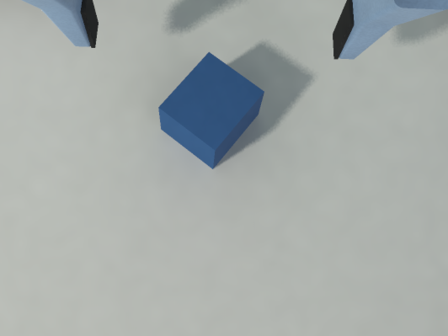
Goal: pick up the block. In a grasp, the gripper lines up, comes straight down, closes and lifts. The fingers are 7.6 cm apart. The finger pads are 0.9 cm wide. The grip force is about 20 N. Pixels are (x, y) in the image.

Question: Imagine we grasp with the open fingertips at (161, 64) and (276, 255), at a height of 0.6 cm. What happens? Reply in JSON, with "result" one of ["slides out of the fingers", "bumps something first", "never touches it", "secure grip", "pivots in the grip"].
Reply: {"result": "secure grip"}
